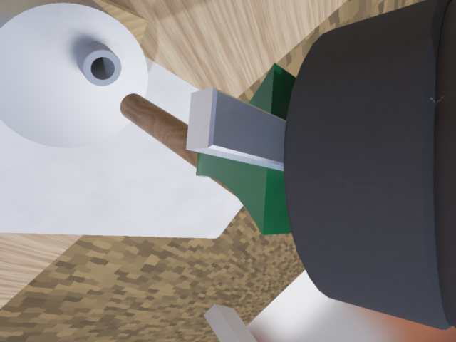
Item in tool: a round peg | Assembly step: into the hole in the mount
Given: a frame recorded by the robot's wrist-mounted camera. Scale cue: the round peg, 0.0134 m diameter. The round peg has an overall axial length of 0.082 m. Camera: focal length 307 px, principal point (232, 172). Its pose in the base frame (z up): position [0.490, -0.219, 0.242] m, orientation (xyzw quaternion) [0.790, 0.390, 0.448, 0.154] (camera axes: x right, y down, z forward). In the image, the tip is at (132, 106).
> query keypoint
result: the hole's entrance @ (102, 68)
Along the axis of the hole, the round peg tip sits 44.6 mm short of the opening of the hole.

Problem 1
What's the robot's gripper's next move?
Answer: Swing the round peg's tail end 9° left and 5° down in the image, pivoting on its tip. Shift the round peg 1.1 mm right and 0.5 mm up in the image. Then slide it straight in.
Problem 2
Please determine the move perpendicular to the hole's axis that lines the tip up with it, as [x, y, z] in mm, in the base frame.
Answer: [-0.1, 1.3, 0.0]
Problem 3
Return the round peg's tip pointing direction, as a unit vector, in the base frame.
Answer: [0.02, -0.17, -0.99]
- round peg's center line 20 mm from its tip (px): (154, 121)
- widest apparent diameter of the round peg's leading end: 26 px
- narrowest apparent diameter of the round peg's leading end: 23 px
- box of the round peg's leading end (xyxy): [120, 93, 144, 118]
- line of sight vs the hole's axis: 29°
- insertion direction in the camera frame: [-0.59, -0.59, 0.55]
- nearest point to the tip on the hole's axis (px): (134, 104)
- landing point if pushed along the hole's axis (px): (101, 70)
